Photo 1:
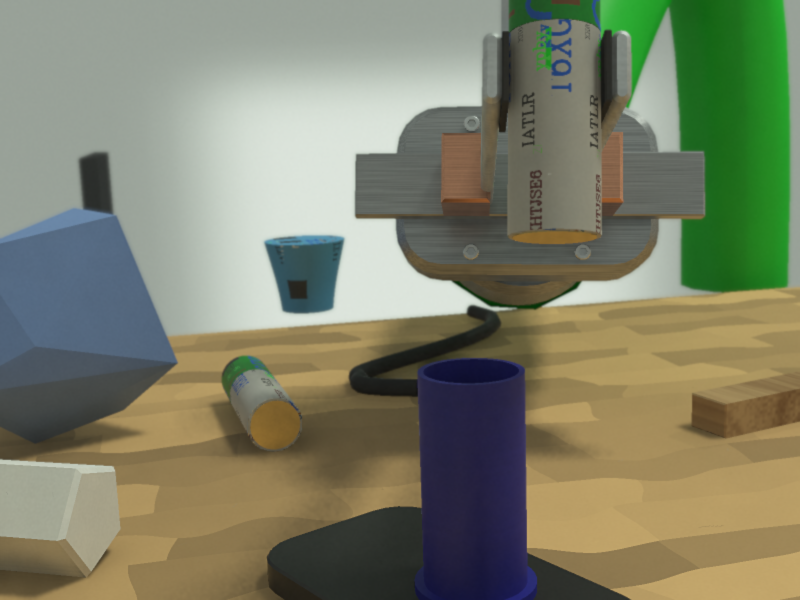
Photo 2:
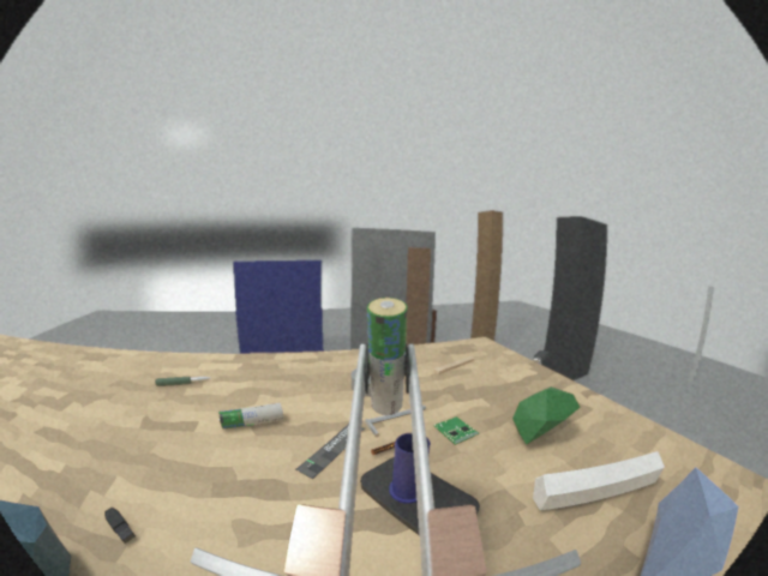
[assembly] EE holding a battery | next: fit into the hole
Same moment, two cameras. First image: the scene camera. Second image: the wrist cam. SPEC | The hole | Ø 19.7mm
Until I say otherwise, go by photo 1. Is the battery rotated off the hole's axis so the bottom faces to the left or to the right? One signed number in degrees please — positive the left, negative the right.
1.0
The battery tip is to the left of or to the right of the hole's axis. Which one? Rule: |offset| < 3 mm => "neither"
right
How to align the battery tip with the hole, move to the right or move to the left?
left
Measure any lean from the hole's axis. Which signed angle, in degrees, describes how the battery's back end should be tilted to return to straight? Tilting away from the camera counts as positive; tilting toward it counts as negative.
-15.7°
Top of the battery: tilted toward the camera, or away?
Away
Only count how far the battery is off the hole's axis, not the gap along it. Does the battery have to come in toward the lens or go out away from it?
out
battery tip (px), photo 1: [554, 238]
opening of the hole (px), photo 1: [471, 370]
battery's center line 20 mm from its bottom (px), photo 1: [554, 138]
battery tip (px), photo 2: [386, 404]
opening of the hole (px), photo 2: [412, 442]
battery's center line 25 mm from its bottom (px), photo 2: [387, 373]
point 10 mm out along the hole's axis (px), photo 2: [414, 430]
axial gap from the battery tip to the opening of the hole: 27.4 mm
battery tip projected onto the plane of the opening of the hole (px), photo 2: [385, 439]
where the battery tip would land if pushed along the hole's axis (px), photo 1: [555, 373]
